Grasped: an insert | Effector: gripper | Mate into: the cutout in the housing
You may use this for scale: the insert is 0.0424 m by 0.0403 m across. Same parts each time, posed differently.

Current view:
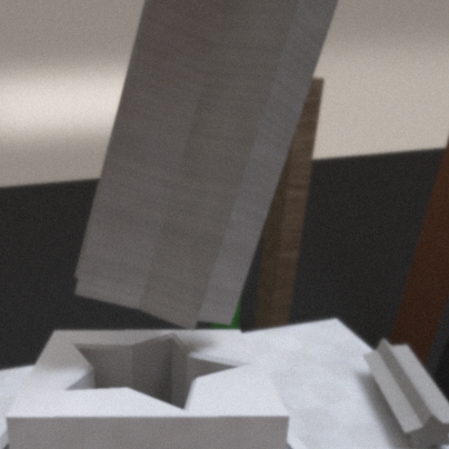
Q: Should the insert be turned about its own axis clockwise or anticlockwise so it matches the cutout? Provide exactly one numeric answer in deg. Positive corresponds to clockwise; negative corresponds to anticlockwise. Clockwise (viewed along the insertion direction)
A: 8

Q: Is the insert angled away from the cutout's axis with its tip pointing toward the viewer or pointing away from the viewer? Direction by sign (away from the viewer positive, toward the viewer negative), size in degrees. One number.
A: -6

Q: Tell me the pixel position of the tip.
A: (147, 303)

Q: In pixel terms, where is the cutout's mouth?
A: (147, 364)

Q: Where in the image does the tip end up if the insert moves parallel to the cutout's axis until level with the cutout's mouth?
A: (147, 350)

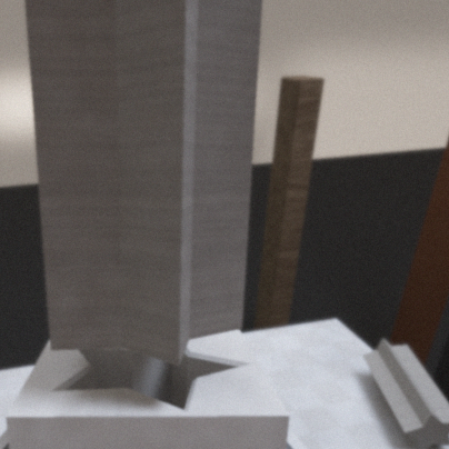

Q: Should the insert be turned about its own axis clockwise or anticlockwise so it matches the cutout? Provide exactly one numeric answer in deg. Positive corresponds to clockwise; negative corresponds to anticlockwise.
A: 0

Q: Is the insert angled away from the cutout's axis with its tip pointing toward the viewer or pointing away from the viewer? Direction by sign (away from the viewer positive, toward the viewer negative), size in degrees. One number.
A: 0

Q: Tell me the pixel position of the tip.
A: (142, 329)

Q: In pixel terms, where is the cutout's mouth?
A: (147, 364)

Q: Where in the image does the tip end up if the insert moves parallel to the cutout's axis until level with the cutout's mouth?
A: (142, 367)

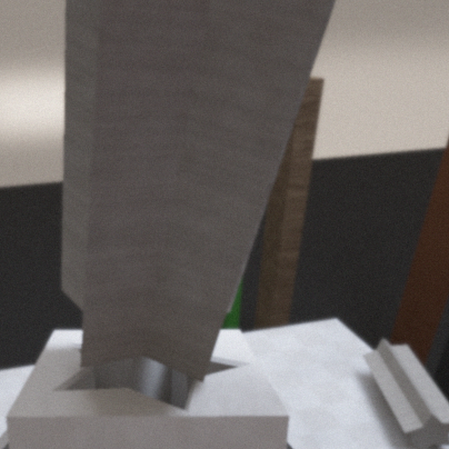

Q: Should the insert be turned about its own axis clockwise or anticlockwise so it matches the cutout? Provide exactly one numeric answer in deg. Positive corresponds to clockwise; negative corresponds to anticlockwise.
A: 17

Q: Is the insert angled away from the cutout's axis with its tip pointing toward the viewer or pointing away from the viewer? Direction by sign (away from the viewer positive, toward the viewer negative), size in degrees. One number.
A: 25

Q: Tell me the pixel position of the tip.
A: (145, 318)

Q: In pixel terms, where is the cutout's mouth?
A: (147, 364)

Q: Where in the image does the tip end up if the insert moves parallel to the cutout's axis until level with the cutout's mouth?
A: (145, 356)

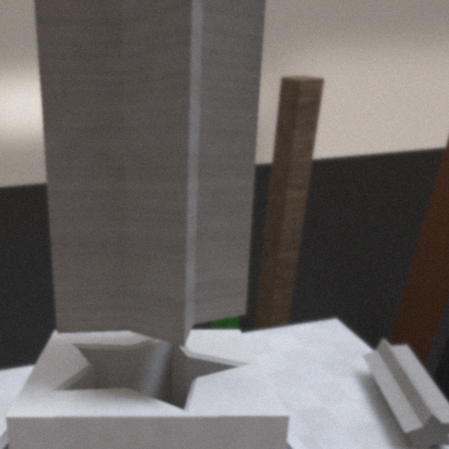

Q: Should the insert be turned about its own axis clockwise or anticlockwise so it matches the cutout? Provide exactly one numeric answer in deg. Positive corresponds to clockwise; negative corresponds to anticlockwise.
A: 0

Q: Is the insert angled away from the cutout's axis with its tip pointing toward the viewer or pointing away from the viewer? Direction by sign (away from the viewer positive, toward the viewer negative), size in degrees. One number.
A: 0

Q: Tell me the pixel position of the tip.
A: (146, 314)

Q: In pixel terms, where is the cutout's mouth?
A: (147, 364)

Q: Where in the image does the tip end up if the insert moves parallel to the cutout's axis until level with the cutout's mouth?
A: (147, 364)

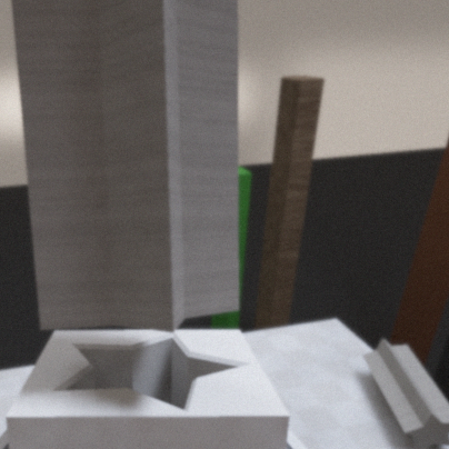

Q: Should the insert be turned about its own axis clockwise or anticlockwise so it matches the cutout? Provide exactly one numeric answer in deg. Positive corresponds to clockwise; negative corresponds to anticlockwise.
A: 0

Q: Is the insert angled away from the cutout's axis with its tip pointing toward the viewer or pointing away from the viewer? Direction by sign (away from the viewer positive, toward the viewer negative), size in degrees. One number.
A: -7

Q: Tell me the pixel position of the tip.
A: (136, 314)

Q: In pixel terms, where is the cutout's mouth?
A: (147, 364)

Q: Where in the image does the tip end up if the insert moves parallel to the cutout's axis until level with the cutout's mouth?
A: (136, 370)

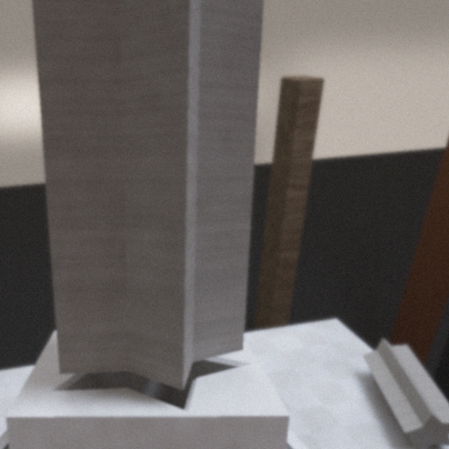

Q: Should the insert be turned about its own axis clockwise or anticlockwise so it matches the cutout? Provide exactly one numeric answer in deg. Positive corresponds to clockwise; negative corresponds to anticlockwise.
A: 0

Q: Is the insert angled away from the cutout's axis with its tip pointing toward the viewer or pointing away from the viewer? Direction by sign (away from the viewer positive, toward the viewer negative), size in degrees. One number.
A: 0

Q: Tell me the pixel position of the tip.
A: (146, 350)

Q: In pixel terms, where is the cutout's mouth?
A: (147, 364)

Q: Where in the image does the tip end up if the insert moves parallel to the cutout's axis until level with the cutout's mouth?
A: (147, 364)
